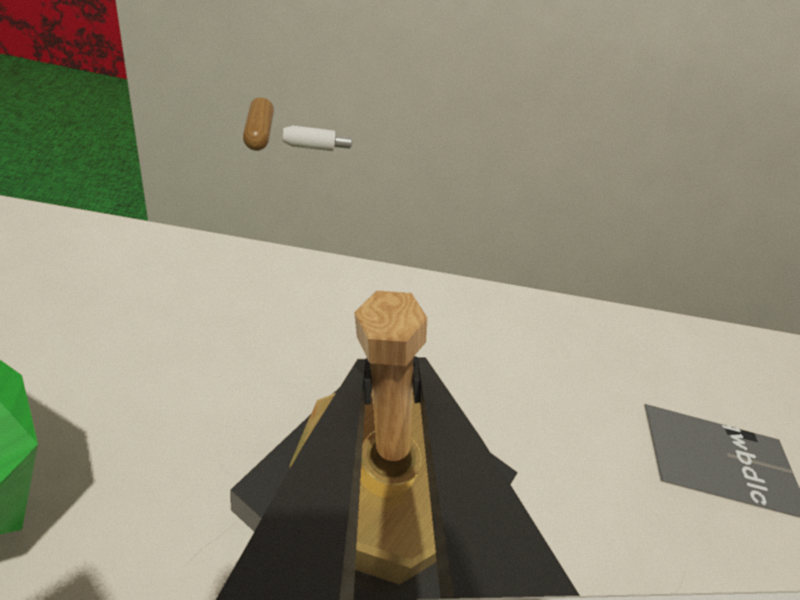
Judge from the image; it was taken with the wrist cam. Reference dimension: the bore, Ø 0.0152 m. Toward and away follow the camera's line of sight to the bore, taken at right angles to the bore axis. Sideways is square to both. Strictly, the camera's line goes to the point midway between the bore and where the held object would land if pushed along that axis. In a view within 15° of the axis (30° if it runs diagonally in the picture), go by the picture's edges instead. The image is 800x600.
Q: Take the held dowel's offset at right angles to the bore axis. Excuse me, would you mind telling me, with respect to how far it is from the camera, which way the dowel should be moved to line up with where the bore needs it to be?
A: Nearer the camera

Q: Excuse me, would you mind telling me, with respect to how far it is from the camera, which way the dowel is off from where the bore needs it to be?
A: Too far from the camera

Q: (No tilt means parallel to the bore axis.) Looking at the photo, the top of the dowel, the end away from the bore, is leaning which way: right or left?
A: left

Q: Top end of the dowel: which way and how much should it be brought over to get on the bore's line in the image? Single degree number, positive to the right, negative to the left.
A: 10.6°

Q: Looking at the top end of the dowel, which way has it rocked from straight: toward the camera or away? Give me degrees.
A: Toward the camera, 6.7°

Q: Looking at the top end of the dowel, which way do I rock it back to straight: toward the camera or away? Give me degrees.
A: Away from the camera, 6.7°

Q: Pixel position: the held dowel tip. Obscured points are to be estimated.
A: (393, 445)

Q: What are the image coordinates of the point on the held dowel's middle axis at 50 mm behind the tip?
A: (391, 362)

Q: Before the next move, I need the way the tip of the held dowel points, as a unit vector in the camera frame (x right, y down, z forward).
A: [0.01, 0.68, 0.74]

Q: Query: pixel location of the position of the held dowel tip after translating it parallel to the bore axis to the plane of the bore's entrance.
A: (392, 448)

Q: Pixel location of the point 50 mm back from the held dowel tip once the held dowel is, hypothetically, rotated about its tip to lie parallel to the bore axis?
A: (428, 358)
